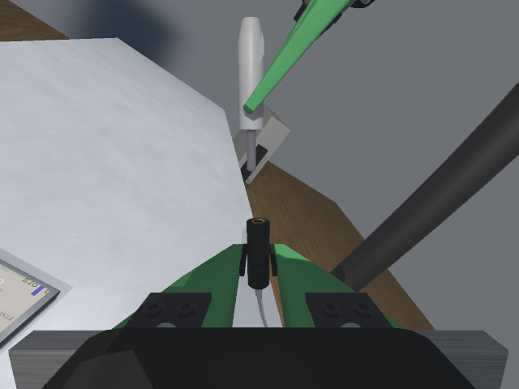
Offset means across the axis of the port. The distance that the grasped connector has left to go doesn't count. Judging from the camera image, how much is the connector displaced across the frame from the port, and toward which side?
2.8 mm toward the left

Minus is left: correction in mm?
2.8 mm

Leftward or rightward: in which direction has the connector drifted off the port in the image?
Leftward

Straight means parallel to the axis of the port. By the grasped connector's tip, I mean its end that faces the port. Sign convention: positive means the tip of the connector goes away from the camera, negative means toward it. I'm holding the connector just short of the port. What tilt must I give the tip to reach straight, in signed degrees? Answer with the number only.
-5
